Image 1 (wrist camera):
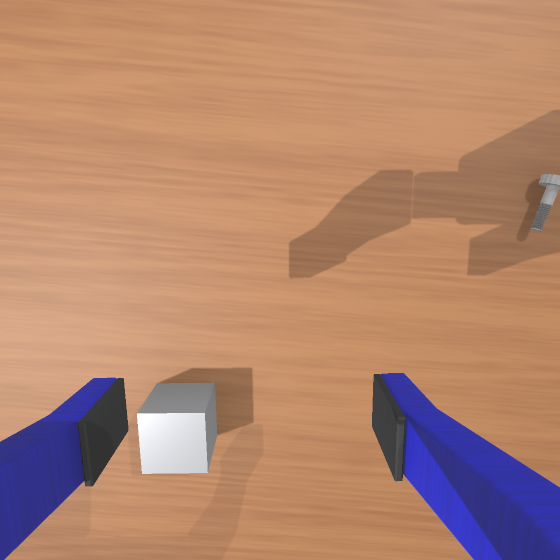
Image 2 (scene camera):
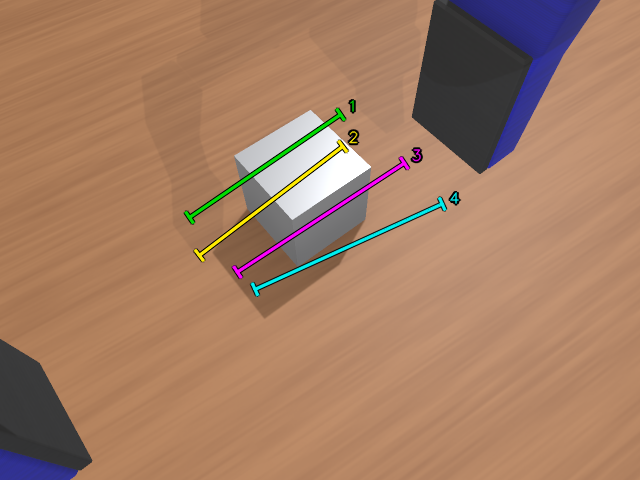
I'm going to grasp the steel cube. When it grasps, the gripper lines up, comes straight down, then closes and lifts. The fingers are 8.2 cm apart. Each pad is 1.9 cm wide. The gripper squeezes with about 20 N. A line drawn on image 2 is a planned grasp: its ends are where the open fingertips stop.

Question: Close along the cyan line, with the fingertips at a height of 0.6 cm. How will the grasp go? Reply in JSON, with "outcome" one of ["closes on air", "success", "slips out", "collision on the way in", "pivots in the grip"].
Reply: {"outcome": "slips out"}
